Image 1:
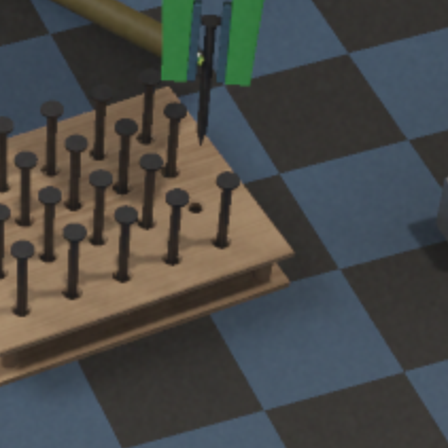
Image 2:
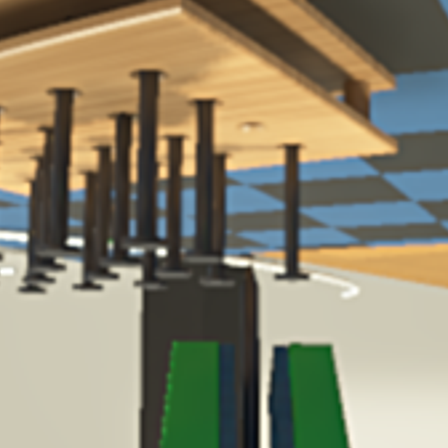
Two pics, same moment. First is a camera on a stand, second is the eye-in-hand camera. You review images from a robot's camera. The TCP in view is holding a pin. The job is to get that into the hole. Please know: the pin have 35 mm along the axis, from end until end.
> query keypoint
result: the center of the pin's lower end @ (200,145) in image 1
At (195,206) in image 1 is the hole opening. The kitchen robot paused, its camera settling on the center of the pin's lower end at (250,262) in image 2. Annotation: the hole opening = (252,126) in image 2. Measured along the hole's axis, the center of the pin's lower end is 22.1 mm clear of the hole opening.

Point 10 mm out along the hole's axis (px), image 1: (198,180)
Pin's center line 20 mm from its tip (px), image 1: (206,74)
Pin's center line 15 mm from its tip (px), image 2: (251,351)
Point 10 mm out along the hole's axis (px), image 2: (252,187)
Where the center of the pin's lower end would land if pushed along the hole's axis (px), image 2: (251,125)
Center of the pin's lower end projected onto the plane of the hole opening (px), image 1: (194,204)
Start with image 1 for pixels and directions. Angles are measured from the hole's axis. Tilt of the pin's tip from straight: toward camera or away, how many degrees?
Toward, 21°
